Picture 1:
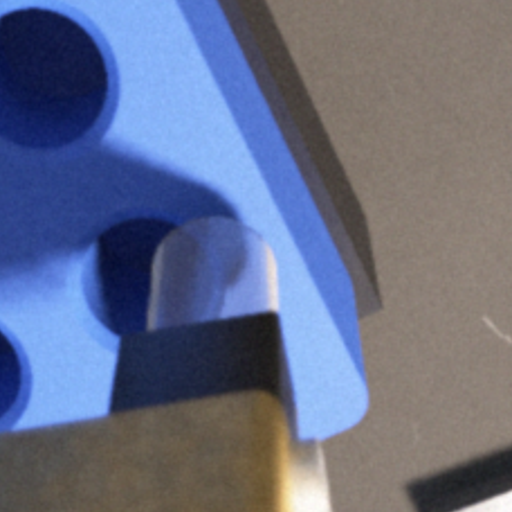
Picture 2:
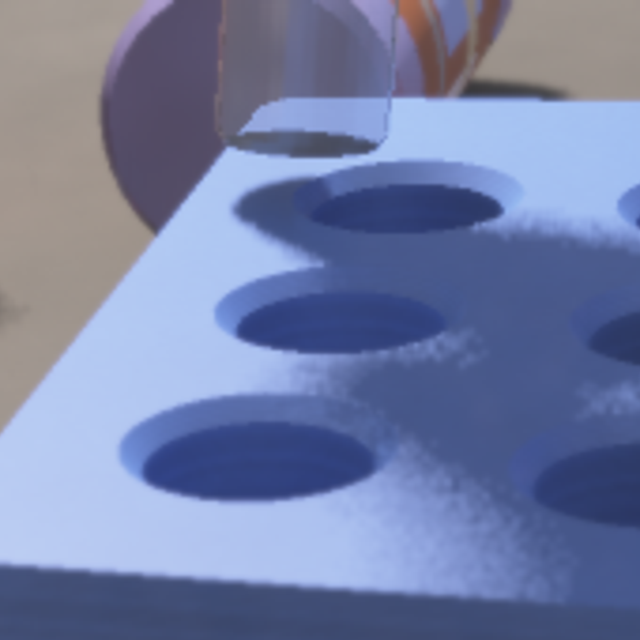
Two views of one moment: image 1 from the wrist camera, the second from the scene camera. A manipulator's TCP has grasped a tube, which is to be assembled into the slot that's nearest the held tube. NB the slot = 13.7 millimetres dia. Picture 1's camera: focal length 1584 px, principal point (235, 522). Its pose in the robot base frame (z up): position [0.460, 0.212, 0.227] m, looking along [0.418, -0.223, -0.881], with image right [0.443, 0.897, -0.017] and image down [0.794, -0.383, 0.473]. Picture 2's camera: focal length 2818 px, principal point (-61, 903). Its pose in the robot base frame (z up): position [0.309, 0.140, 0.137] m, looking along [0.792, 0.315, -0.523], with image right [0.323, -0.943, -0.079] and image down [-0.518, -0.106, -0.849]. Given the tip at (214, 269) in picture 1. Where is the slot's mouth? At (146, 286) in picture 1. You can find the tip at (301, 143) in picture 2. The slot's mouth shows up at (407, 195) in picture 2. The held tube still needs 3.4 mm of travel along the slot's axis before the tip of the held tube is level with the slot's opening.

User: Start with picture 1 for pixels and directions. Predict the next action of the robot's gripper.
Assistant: Swing the tube's tail end 2 degrees left and 8 degrees to the near side, pivoting on its tip. Shift the tube 7 mm left and 4 mm to the far side. Then slide it straight in.
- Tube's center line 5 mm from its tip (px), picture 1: (213, 293)
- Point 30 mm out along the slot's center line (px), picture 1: (123, 406)
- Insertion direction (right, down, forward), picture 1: [0.02, -0.47, 0.88]
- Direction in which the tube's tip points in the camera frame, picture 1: [0.00, -0.60, 0.80]
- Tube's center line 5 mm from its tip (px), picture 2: (305, 71)
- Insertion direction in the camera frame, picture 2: [0.08, 0.85, 0.52]
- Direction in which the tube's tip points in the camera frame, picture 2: [-0.01, 0.91, 0.42]
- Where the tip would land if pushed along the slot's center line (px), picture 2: (301, 191)
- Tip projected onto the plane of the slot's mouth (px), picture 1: (215, 257)
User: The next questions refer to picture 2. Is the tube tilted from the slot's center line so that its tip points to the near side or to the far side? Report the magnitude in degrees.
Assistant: Near side, 7 degrees
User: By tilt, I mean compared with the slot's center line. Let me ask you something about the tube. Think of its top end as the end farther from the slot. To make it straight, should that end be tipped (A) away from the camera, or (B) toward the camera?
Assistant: B
